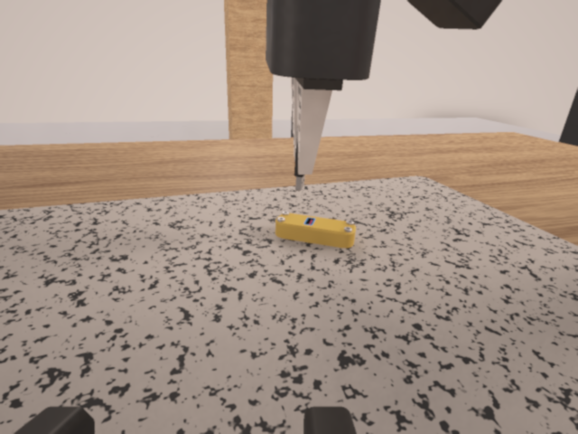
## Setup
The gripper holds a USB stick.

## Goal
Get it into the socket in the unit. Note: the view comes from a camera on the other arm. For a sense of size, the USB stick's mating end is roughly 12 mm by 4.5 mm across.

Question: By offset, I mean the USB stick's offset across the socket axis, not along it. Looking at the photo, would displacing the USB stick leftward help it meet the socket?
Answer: No
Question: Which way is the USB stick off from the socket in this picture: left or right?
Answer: left
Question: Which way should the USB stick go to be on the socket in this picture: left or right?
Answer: right
